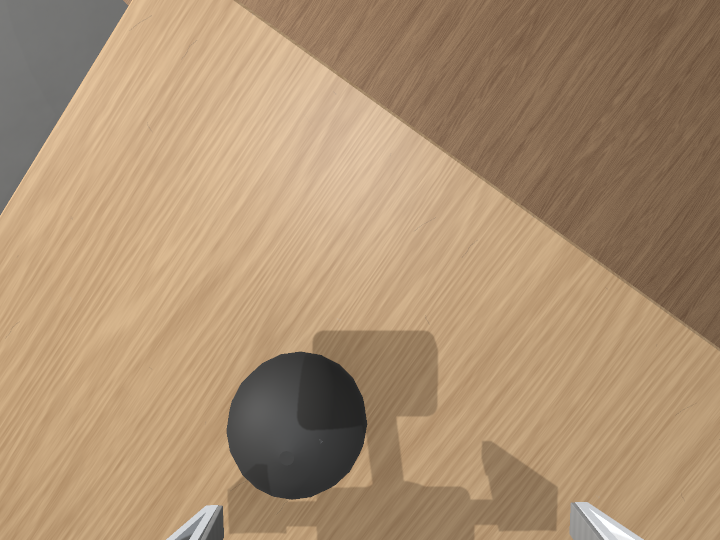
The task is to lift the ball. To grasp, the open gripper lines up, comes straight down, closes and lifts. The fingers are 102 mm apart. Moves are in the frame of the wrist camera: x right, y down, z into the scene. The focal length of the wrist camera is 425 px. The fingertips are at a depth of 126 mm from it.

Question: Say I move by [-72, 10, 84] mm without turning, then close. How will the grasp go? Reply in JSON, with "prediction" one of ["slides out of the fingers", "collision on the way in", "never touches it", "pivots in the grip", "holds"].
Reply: {"prediction": "collision on the way in"}

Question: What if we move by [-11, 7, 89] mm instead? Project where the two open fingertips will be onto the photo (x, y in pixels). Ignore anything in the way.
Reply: [258, 430] and [460, 428]

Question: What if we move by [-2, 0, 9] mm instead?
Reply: [226, 504] and [549, 501]

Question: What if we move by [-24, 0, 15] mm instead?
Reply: [166, 494] and [475, 491]
